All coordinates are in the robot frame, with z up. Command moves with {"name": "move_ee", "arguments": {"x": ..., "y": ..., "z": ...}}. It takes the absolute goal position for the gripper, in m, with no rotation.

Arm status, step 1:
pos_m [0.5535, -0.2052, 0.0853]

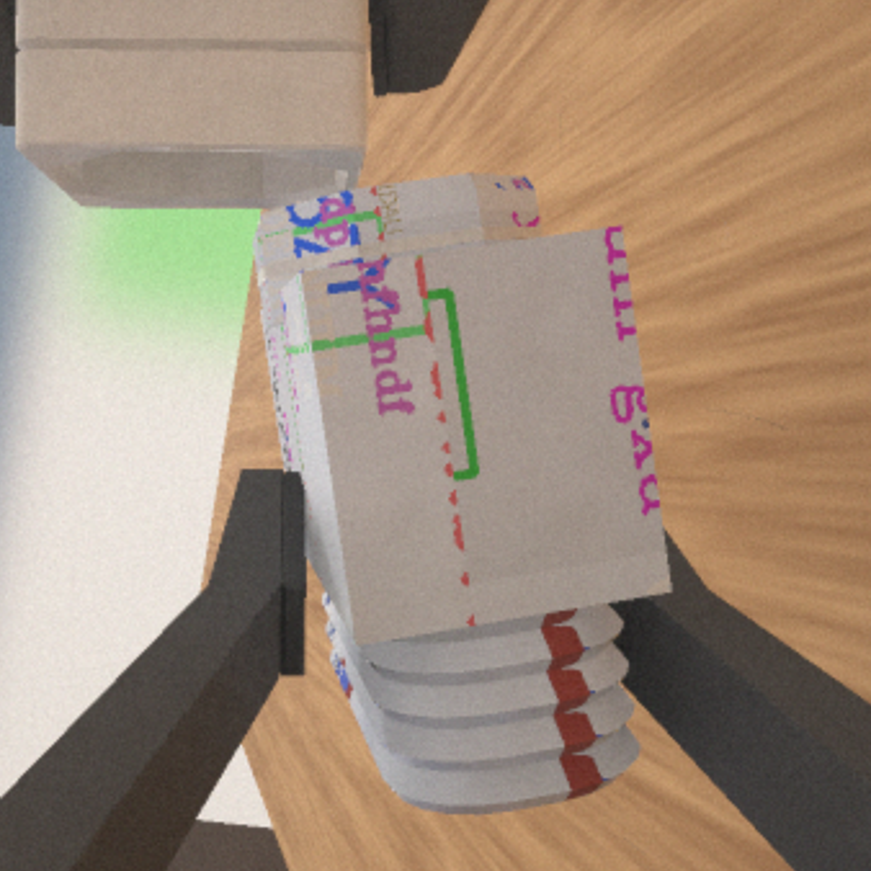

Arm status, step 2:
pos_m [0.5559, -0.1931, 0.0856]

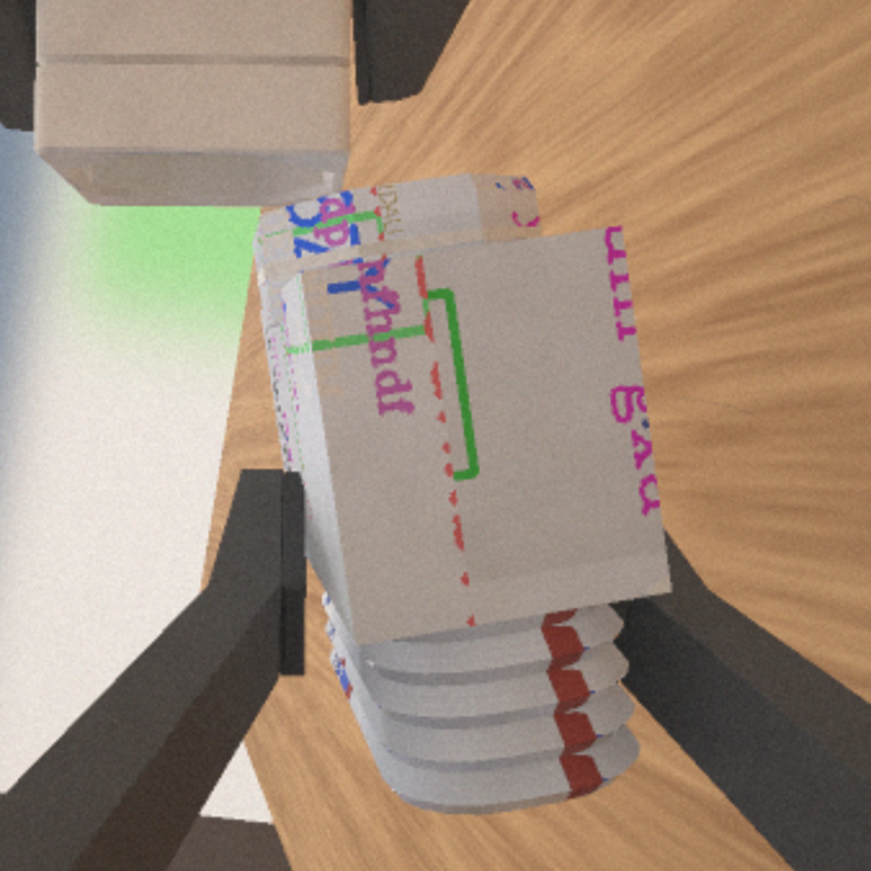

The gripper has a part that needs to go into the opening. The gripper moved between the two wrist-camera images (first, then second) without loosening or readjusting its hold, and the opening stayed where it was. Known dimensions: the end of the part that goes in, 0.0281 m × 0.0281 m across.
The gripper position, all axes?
[0.5559, -0.1931, 0.0856]
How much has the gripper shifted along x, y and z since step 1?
[0.0024, 0.0121, 0.0003]
